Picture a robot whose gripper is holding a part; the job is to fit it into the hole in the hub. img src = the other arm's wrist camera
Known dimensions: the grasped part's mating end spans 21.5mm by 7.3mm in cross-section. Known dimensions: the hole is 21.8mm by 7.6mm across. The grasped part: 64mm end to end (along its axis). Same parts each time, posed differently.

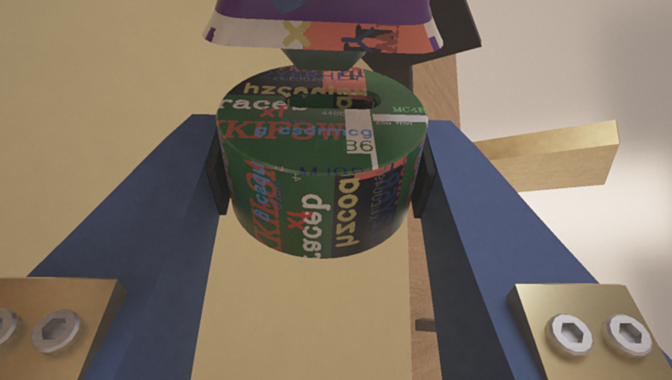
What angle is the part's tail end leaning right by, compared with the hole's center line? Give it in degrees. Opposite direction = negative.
0
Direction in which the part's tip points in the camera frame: [-0.04, 0.74, 0.67]

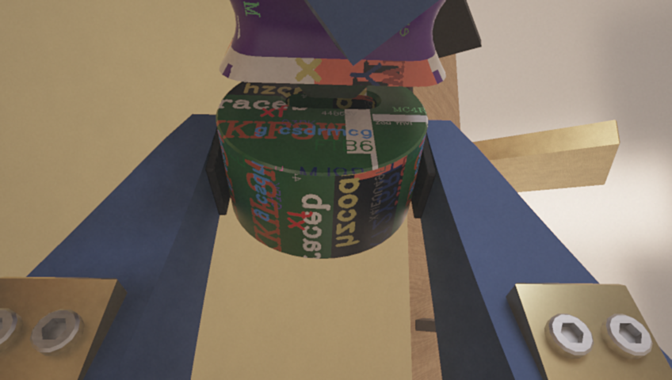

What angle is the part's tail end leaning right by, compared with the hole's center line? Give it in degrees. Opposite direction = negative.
0
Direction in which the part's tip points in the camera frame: [-0.04, 0.74, 0.67]

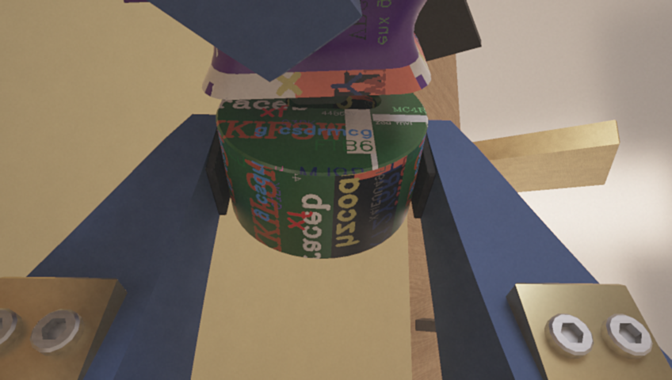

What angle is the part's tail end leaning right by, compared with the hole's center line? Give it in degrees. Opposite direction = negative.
-4
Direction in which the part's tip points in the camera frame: [0.03, 0.70, 0.71]

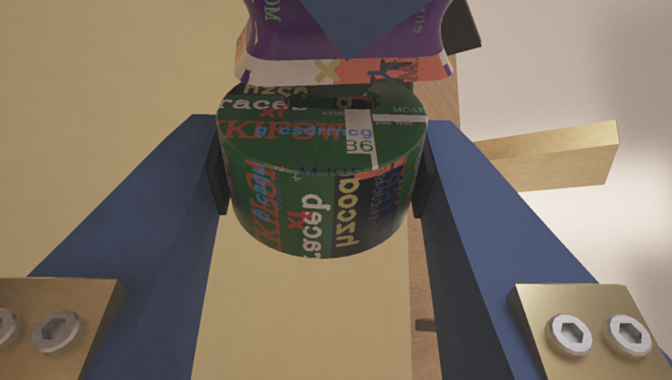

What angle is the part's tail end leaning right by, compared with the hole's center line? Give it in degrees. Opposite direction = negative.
0
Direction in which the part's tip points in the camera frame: [-0.04, 0.74, 0.67]

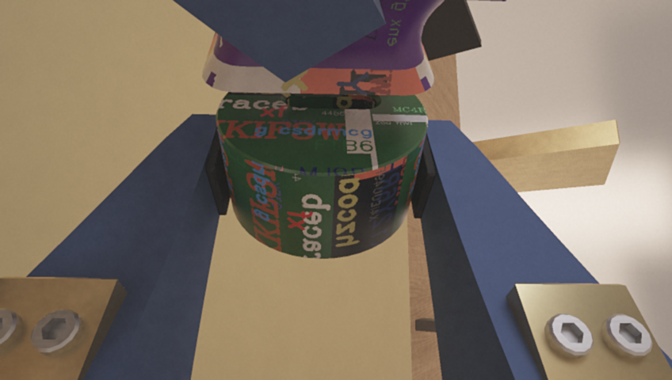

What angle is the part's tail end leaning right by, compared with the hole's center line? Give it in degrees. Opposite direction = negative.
1
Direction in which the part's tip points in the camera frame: [-0.05, 0.65, 0.76]

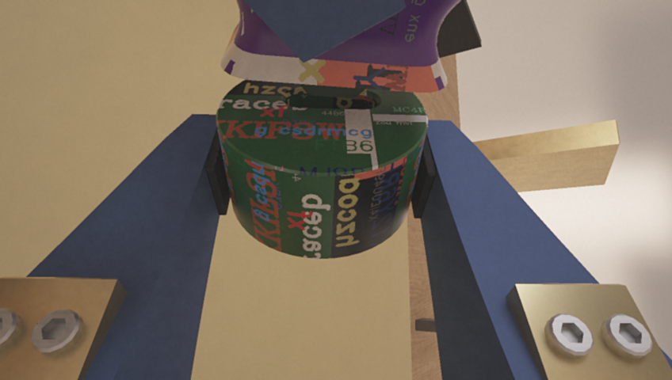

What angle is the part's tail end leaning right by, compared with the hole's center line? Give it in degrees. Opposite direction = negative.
3
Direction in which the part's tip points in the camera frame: [-0.09, 0.72, 0.69]

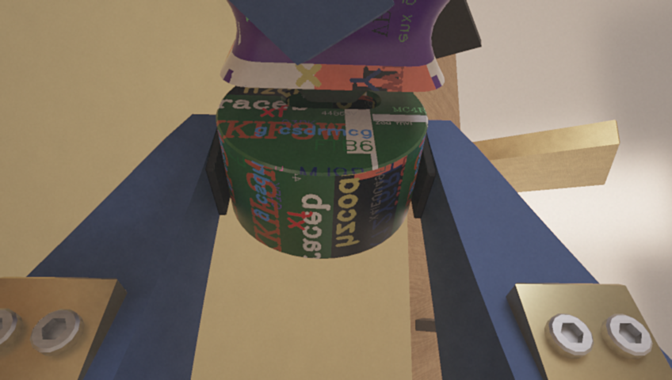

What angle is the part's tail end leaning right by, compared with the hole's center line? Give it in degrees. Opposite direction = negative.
0
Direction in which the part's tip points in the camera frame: [-0.04, 0.74, 0.67]

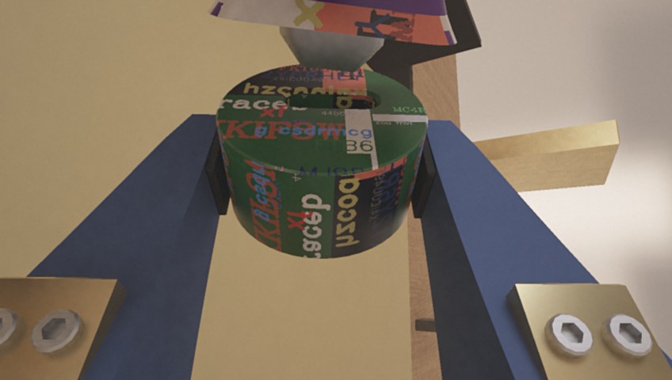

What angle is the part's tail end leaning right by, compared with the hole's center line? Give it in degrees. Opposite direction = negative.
5
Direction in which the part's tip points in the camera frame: [-0.12, 0.84, 0.53]
